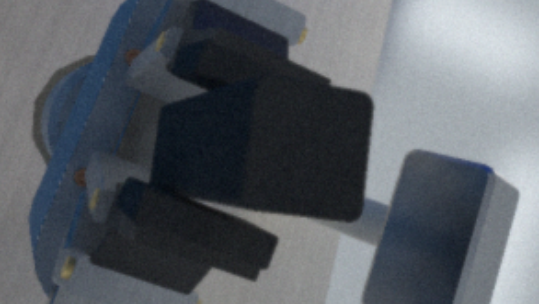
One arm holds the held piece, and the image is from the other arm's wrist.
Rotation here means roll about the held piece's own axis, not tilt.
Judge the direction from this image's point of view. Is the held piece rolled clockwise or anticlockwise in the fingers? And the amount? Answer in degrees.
anticlockwise, 13°

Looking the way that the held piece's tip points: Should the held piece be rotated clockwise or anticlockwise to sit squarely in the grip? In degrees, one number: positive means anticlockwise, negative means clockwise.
13
